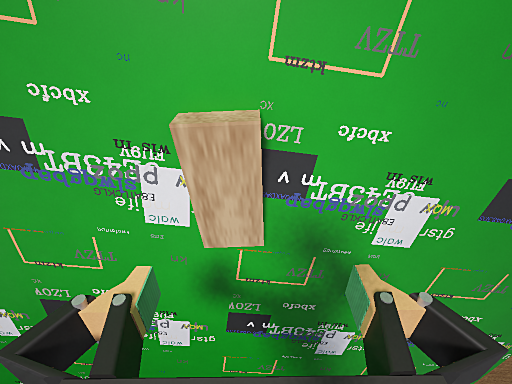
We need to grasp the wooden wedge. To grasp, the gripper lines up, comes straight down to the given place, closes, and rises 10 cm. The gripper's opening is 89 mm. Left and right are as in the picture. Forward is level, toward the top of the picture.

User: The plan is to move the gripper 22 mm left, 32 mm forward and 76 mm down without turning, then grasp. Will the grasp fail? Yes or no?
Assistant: No
